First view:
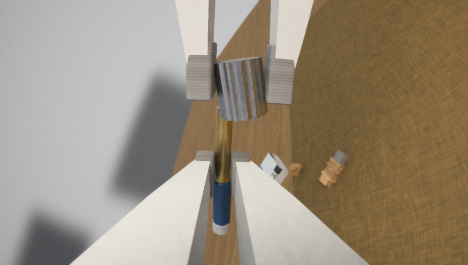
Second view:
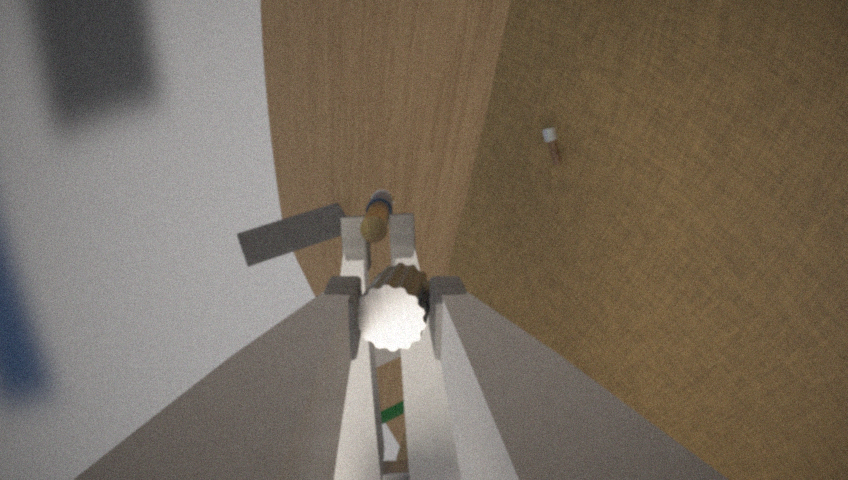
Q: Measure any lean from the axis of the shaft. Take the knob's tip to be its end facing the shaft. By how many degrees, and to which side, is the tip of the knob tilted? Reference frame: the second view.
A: 10.5° to the right
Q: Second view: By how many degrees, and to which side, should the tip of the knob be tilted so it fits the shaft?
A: 10.5° to the left
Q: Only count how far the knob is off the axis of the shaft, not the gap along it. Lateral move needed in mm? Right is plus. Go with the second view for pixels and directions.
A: -8.4 mm
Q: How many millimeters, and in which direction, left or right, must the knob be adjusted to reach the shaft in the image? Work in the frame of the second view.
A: 8.4 mm, left
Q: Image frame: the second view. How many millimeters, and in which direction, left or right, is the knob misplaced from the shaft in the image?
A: 8.4 mm, right
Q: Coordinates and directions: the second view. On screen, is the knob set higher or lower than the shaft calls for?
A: lower
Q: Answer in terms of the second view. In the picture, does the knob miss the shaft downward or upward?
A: It misses downward in the picture.
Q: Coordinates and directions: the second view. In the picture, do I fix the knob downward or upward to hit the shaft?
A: Fix it upward in the picture.
